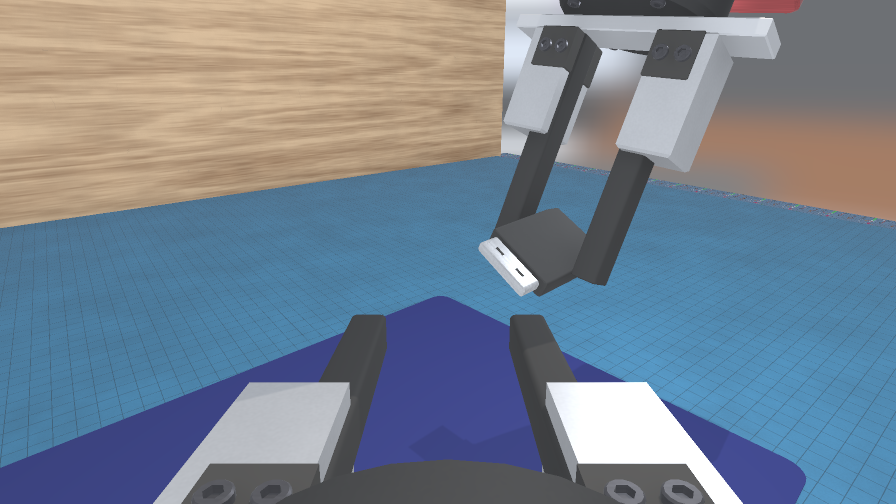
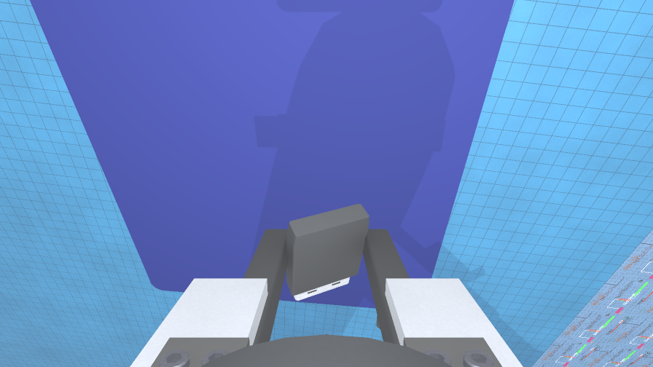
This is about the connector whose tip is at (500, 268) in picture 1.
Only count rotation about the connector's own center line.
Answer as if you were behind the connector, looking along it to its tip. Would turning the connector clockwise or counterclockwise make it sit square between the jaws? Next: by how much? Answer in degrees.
23.5° clockwise
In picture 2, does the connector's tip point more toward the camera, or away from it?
Away
